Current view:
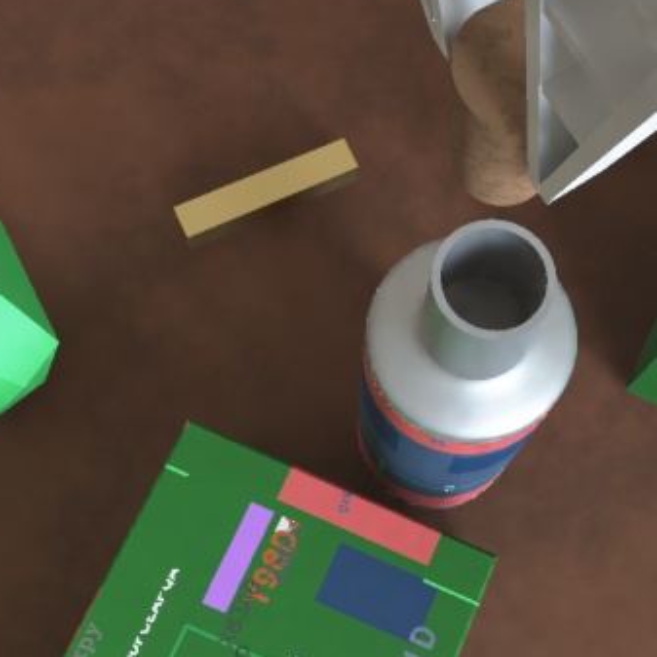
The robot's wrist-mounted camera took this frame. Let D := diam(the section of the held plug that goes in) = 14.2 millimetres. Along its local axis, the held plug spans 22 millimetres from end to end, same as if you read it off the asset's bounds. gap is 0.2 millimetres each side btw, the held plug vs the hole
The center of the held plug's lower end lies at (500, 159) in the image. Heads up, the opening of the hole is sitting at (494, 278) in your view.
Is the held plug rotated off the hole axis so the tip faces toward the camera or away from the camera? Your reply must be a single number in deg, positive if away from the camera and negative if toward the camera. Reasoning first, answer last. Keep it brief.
If it were straight, the held plug would be seen about 25° from end-on
It's seen about 25° from end-on
Its upper end leans 25 - 25 = 0°
So: 0
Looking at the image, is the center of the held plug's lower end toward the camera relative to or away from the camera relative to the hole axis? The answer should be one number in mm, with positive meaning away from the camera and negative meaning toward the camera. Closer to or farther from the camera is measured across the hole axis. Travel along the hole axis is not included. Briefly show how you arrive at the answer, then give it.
Tip at (500, 159), hole at (494, 278)
Gap along the axis ≈ 32.8 mm
Pushed straight in, it lands at (470, 255)
Its miss has a component of 13.7 px away from the camera
Scale that way ≈ 6.92 px/mm
Offset = 13.7 / 6.92 = 2.0 mm
So: 2.0
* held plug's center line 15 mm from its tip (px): (519, 99)
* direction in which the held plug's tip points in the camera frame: [-0.14, 0.36, 0.92]
